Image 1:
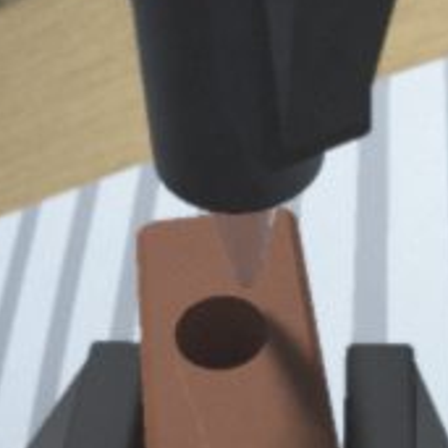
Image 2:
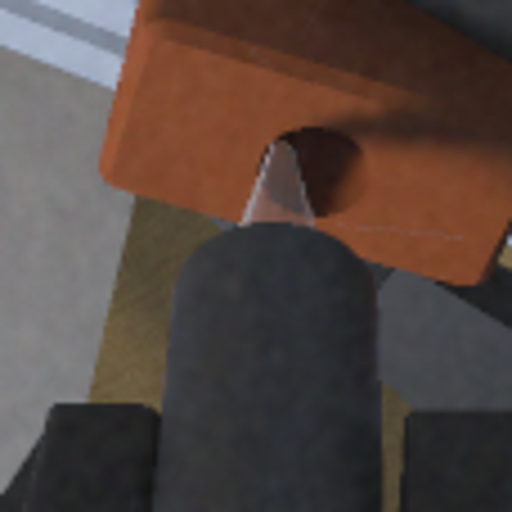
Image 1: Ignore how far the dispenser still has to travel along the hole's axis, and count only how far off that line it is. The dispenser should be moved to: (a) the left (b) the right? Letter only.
a
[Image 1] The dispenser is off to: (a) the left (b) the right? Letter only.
b
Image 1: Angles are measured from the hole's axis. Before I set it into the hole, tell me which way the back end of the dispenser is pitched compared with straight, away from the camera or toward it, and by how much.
Toward the camera by 2°
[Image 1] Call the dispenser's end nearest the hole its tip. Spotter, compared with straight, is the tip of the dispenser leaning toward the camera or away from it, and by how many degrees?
Away from the camera, 2°
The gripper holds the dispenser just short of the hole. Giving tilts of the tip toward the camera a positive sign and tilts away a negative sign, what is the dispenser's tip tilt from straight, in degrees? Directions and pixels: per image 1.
-2°
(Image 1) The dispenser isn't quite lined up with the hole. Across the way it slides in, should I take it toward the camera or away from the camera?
toward
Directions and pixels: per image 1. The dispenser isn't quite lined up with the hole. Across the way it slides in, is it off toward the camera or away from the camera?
away
